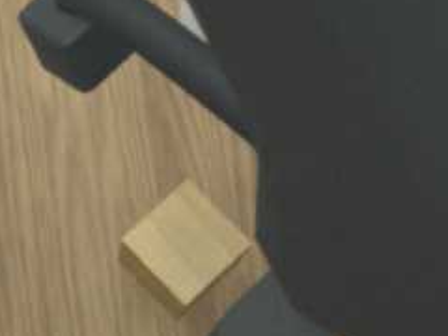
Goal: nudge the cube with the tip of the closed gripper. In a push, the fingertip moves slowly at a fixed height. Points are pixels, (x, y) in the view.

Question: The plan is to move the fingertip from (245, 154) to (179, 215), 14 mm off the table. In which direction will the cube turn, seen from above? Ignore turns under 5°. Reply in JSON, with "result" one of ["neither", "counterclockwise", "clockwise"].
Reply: {"result": "counterclockwise"}
